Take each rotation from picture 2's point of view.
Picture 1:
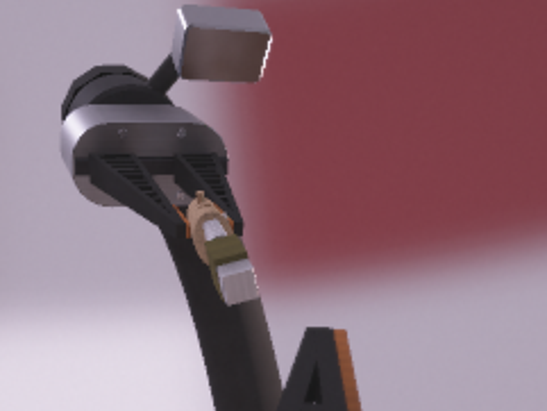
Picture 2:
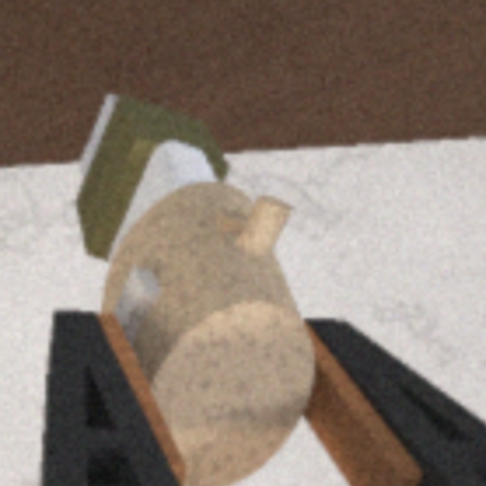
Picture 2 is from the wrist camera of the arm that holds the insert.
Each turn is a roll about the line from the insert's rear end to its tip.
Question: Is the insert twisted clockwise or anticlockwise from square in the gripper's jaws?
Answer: Clockwise
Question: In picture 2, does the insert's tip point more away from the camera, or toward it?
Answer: Away
